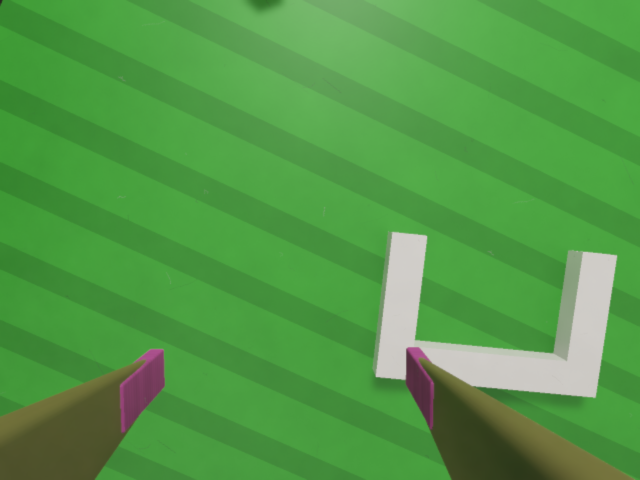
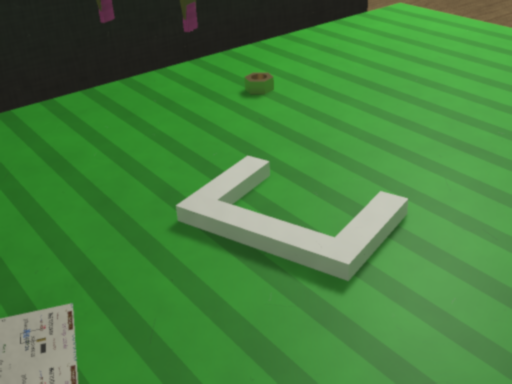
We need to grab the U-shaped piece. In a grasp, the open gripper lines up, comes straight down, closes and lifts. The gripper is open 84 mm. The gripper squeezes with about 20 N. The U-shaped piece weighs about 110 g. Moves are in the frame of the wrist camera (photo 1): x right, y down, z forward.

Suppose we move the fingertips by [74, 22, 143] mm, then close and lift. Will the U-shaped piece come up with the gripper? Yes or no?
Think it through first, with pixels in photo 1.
Open fingertips: [346, 328] and [458, 328]
Their height above the table: 7 mm
Way in: clear.
The fingers overlap it by 8 mm from their tips.
Width at the pads: 26 mm
Once gripped, the pads press on it about 5° from head-on.
Weight: about 110 g
Center of mass: [488, 332], 71 mm horizontally from the middle of where it's gripped
The pads can hold that.
Answer: Yes
